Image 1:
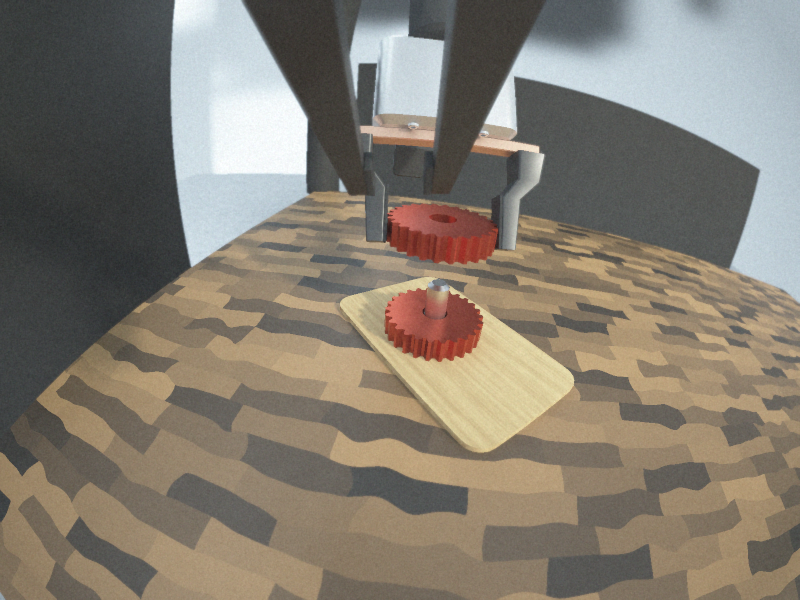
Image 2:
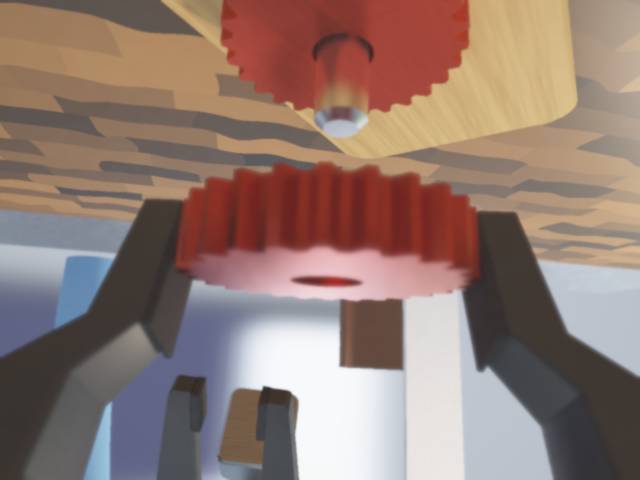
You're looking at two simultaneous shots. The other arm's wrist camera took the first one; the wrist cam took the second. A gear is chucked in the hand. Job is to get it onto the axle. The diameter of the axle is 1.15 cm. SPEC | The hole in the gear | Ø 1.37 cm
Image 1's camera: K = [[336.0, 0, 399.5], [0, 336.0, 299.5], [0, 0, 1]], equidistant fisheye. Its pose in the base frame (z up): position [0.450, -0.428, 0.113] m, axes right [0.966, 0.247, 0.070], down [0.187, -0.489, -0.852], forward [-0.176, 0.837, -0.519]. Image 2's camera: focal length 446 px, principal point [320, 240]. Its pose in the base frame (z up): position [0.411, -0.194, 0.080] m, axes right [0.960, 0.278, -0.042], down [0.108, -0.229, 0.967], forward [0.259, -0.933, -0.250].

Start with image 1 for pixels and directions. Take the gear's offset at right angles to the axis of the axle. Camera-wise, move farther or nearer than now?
Nearer
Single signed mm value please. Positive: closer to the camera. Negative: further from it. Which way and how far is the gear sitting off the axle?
-3.1
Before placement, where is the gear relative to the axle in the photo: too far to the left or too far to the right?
It's too far to the left.
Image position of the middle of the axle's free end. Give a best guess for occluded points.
[439, 282]
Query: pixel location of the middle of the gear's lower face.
[440, 241]
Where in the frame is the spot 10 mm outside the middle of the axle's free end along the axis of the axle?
[441, 265]
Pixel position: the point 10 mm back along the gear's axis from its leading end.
[442, 222]
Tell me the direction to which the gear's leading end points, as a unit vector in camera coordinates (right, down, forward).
[-0.07, 0.85, 0.52]
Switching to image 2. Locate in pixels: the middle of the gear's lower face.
[328, 220]
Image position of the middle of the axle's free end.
[340, 129]
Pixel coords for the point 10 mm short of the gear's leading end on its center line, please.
[326, 271]
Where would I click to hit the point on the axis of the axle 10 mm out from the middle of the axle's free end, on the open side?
[339, 173]
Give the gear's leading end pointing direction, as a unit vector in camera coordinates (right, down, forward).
[0.04, -0.97, 0.25]
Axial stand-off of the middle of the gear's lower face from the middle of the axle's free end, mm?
21.3 mm
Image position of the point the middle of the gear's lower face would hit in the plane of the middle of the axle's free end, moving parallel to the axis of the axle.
[332, 120]
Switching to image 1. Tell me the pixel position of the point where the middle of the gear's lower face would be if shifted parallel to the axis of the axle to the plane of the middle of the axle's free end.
[435, 279]
